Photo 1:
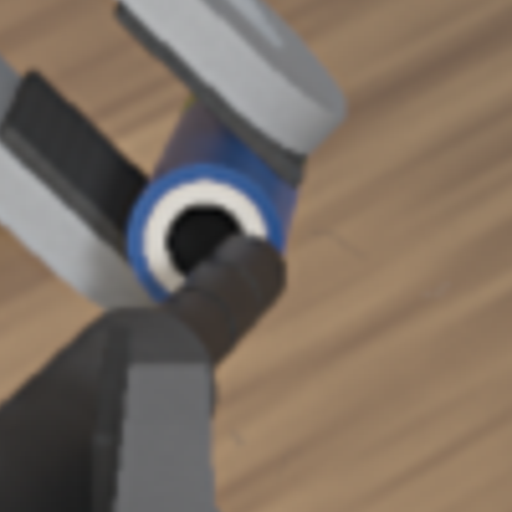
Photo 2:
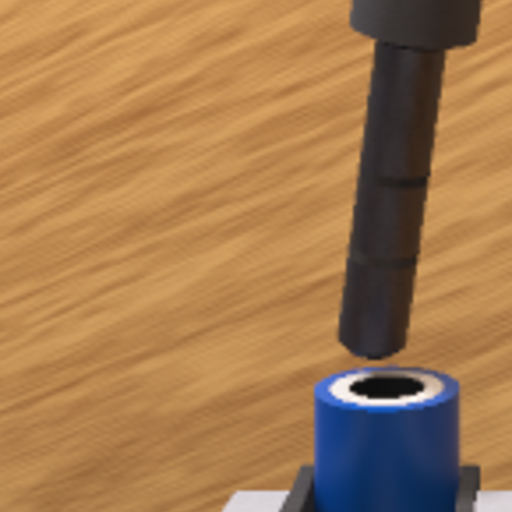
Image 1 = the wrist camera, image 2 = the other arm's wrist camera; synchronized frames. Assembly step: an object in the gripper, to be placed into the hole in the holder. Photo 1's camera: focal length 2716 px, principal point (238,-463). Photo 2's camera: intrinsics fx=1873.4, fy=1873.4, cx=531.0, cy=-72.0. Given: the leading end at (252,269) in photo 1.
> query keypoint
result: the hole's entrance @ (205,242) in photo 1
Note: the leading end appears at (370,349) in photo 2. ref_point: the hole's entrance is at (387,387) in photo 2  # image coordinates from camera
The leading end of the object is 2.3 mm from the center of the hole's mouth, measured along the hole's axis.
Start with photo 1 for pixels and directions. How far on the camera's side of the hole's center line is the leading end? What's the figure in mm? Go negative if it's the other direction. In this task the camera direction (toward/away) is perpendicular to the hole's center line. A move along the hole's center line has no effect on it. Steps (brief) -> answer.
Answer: Photo 1: leading end at (252,269), hole at (205,242)
Photo 2: leading end at (370,349), hole at (387,387)
Let g be the gap along the axis, d the offset away from photo 1's camera, and s the offset to the right in photo 1
s ≈ 4.3 mm
In photo 1 it looks 0.6 mm out along the axis: 0.27 g + 0.96 d - 0.03 s = 0.6
In photo 2 it looks 3.4 mm out along the axis: 0.95 g + 0.11 d + 0.28 s = 3.4
Solving: g = 2.3 mm, d = 0.1 mm
Answer: -0.1
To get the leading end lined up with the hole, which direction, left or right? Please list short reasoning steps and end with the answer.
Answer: Leading end at (252,269), hole at (205,242)
Gap along the axis ≈ 2.3 mm
Pushed straight in, it lands at (255,261)
Its miss has a component of 52.7 px right
Scale that way ≈ 12.23 px/mm
Offset = 52.7 / 12.23 = 4.3 mm
Answer: left
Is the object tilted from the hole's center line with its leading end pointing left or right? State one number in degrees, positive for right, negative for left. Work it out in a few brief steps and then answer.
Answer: Leading end at (252,269)
50 mm back along its center line: (44,485)
If it were straight, that would be at (191,485)
The difference has a component of 140.5 px left
At about 15.89 px/mm, that's 140.5 / 15.89 = 8.8 mm
Its rear end leans asin(8.8 / 50) = 10° that way, so its leading end points right
Answer: +10
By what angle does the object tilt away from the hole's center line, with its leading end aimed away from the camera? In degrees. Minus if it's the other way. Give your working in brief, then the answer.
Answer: Leading end at (252,269)
50 mm back along its center line: (44,485)
If it were straight, that would be at (191,485)
The difference has a component of 54.6 px farther from the camera
At about 15.69 px/mm, that's 54.6 / 15.69 = 3.5 mm
Its rear end leans asin(3.5 / 50) = 4° that way, so its leading end points closer to the camera
Answer: -4
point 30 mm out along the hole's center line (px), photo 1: (166,353)
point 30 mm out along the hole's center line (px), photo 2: (385,50)
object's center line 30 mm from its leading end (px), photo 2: (413,30)
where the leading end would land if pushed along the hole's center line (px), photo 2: (370,374)
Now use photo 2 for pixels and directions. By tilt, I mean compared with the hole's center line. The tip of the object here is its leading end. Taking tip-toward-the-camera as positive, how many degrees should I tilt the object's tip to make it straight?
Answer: 8 degrees
